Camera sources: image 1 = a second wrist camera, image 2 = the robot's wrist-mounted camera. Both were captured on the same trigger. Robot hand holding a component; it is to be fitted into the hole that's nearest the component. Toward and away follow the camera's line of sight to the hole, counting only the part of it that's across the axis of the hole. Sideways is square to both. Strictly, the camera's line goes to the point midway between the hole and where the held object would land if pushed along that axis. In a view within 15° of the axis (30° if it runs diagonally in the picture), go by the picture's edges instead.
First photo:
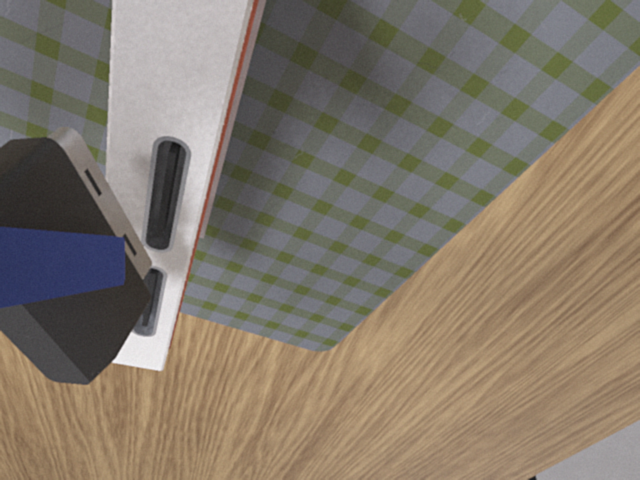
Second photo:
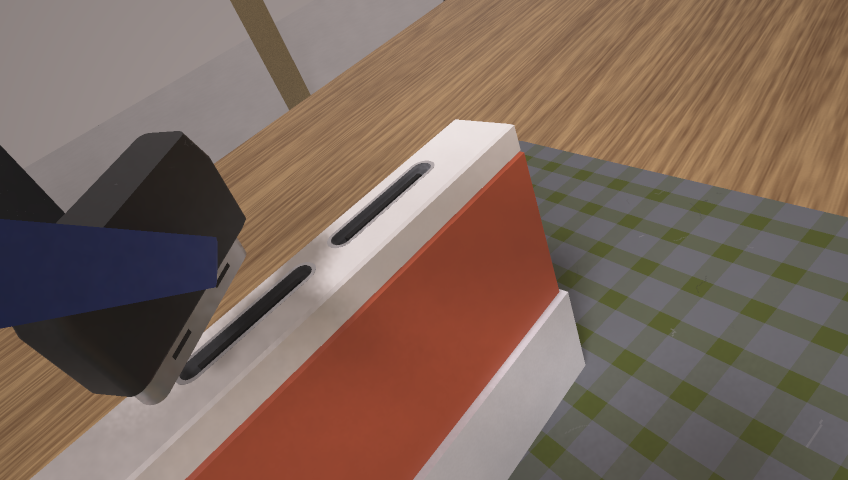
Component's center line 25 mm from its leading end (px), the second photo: x=106, y=208
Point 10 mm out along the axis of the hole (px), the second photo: x=221, y=283
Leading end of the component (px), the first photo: x=109, y=204
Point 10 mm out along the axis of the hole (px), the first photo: x=151, y=235
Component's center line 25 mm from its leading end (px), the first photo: x=19, y=314
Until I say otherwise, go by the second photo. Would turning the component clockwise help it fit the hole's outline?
Yes.
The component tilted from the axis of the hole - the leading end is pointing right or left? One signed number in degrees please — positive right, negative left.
-1
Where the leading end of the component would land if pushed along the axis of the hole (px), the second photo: x=237, y=359
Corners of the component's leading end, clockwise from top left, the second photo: x=227, y=250, x=250, y=250, x=163, y=406, x=136, y=403
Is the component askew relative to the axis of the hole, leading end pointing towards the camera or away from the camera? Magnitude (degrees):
Away, 11°
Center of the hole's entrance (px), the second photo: x=249, y=318
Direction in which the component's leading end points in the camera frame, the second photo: [0.19, 0.69, 0.70]
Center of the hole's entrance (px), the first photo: x=164, y=201
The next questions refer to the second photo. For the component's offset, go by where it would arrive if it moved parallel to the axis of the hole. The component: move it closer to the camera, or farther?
Farther
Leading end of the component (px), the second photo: x=199, y=318
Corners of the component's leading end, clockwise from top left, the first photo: x=51, y=128, x=77, y=126, x=156, y=266, x=134, y=266
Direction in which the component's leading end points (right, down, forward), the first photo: [0.19, -0.67, 0.72]
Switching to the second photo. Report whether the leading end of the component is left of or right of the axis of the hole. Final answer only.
Left
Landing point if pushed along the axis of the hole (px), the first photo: x=128, y=165
